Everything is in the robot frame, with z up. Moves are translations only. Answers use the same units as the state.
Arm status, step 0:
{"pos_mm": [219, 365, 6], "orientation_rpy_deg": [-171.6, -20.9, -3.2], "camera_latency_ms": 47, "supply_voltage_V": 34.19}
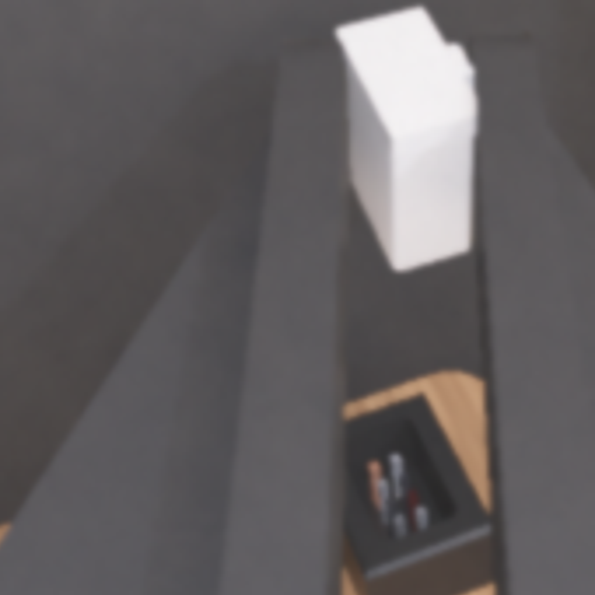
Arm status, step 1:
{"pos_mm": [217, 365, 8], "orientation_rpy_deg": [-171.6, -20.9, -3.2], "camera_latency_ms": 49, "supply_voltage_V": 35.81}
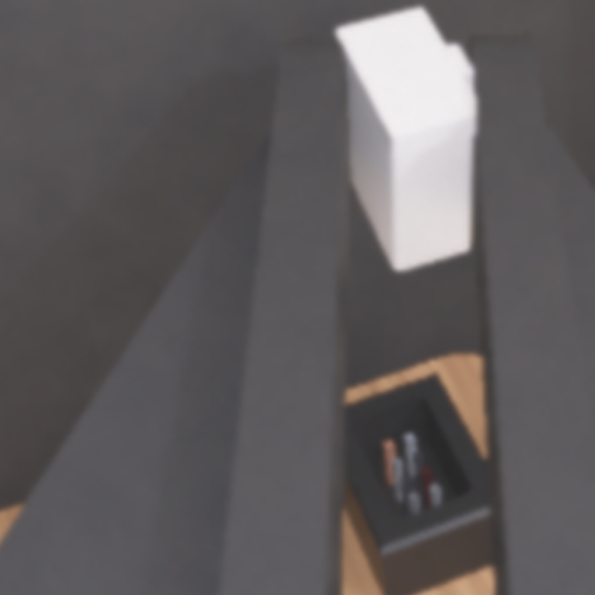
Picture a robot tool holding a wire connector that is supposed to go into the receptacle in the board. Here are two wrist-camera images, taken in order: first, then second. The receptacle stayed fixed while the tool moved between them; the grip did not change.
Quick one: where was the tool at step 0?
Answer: [219, 365, 6]
